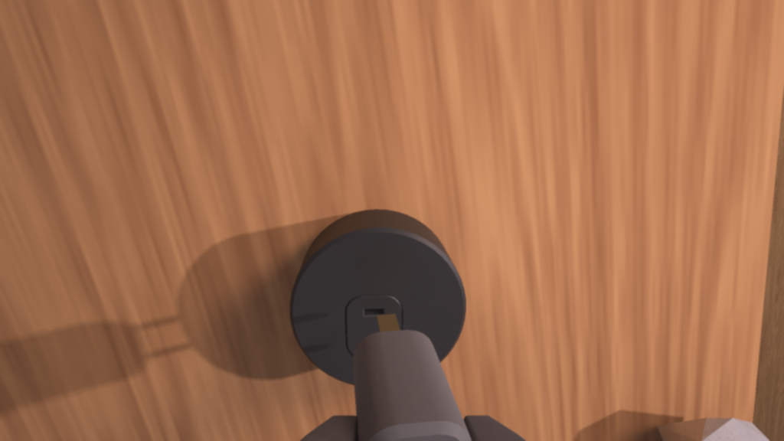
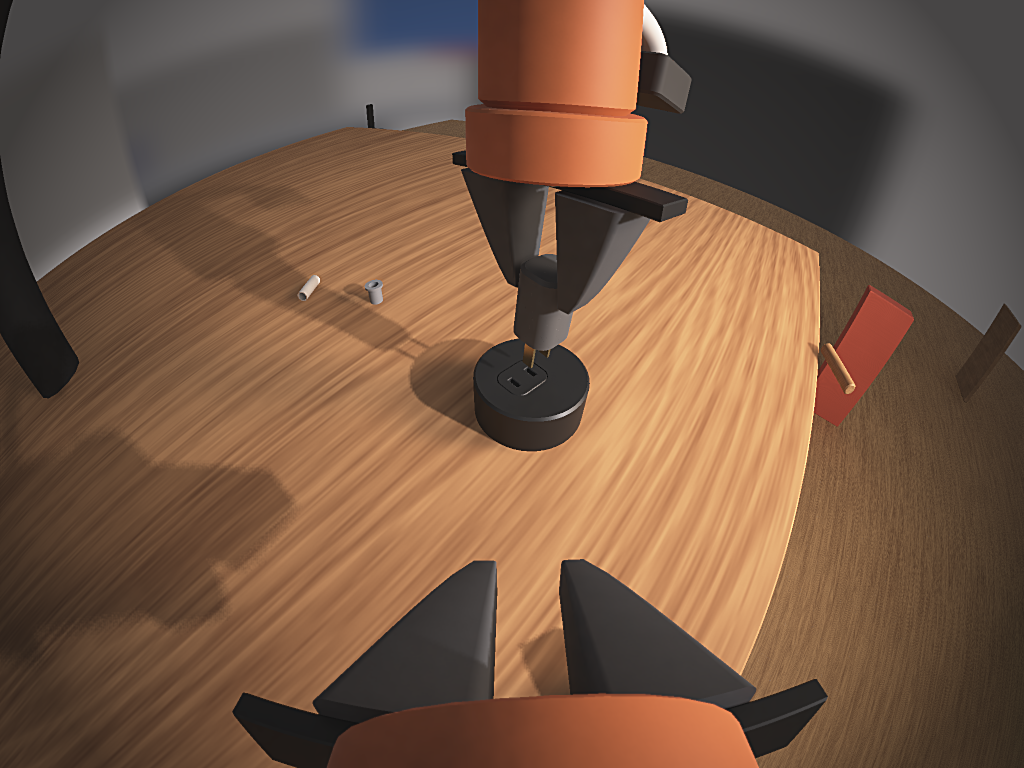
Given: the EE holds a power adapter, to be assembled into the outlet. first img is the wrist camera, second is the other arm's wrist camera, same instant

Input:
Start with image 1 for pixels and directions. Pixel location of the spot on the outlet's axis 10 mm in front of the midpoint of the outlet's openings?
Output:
(374,342)
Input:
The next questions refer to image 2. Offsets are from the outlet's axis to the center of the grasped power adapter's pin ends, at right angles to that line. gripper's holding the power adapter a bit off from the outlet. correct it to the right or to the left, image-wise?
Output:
to the left
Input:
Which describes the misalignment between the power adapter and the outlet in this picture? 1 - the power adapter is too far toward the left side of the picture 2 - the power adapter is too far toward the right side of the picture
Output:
2
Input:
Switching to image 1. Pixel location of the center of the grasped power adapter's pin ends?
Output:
(386,332)
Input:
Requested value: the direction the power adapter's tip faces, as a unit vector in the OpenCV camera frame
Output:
[-0.13, -0.27, 0.96]
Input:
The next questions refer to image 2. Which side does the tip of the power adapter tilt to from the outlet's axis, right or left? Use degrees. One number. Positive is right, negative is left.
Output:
-2.8
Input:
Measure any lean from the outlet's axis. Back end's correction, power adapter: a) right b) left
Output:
b
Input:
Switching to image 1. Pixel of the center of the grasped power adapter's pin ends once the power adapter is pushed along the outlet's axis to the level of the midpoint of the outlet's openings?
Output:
(384,314)
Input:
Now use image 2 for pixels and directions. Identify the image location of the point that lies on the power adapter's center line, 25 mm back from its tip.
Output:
(541,324)
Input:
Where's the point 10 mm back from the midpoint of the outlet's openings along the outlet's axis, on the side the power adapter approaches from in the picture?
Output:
(523,363)
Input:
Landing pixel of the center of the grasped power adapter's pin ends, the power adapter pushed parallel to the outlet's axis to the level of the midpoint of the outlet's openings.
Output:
(533,376)
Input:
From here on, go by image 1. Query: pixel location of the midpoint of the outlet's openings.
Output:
(374,327)
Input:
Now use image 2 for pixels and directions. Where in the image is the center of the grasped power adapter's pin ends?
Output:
(535,359)
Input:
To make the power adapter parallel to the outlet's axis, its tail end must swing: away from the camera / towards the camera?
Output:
away
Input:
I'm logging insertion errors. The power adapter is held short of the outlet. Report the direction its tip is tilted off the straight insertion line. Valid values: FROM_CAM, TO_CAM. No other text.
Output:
FROM_CAM
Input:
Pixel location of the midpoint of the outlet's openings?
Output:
(522,376)
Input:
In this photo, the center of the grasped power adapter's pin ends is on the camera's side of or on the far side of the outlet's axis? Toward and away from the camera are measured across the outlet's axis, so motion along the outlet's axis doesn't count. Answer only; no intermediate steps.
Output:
far side
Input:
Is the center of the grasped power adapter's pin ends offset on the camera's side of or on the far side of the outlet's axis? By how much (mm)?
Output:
1 mm to the far side
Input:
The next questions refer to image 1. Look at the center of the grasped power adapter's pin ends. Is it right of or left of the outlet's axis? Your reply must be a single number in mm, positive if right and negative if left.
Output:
4
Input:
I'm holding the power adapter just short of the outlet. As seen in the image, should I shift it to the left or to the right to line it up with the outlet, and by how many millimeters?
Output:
To the left, 4 mm
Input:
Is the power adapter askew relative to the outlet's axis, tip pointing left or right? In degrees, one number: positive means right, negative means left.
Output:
-3.8
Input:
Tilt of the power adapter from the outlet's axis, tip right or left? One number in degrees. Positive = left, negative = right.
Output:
3.8
